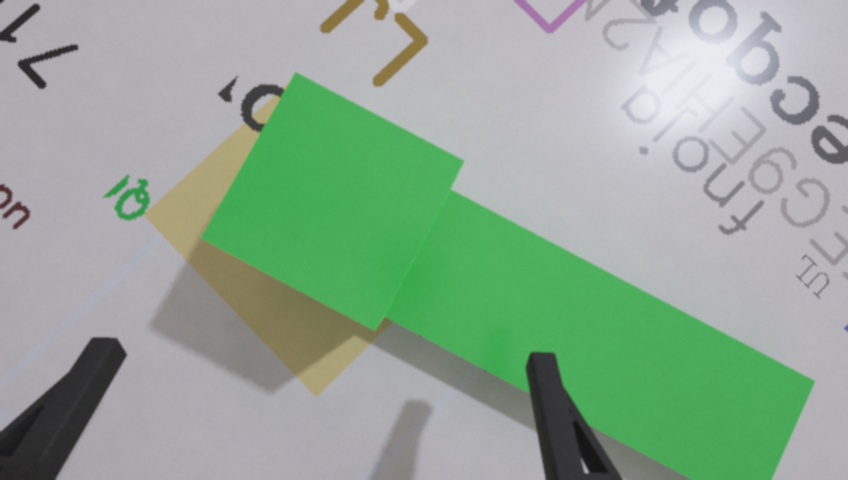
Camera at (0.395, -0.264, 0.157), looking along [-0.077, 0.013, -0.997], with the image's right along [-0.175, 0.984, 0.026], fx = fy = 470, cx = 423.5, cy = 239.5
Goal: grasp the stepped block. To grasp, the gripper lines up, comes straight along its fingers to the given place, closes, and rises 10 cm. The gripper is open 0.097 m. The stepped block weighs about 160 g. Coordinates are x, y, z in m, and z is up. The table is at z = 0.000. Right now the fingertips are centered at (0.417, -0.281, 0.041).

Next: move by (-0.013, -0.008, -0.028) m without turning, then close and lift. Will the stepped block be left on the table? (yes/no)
yes

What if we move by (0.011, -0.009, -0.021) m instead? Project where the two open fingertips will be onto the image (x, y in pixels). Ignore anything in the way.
(130, 367) and (473, 378)

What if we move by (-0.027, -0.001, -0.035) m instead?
(206, 243) and (511, 254)
